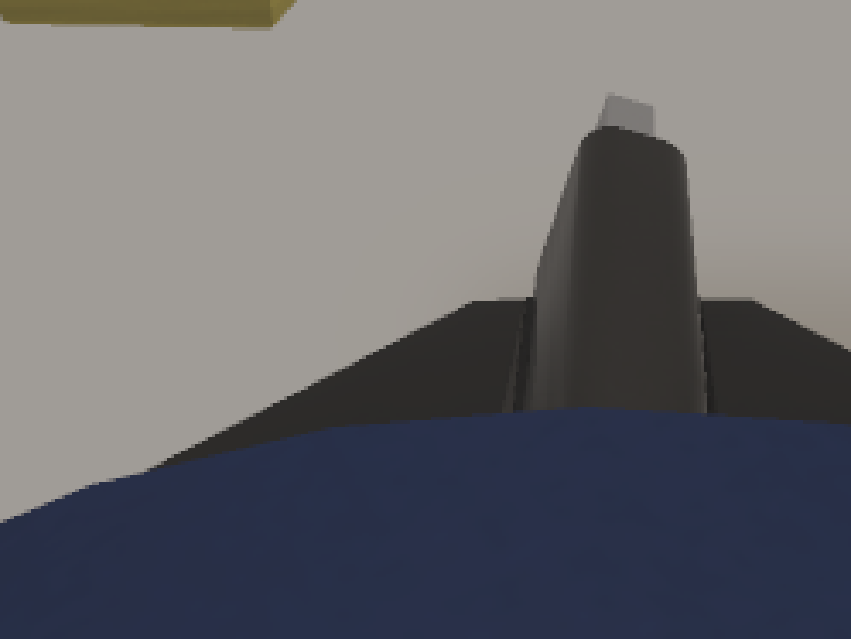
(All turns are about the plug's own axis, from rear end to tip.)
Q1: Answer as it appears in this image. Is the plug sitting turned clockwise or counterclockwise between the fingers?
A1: Clockwise
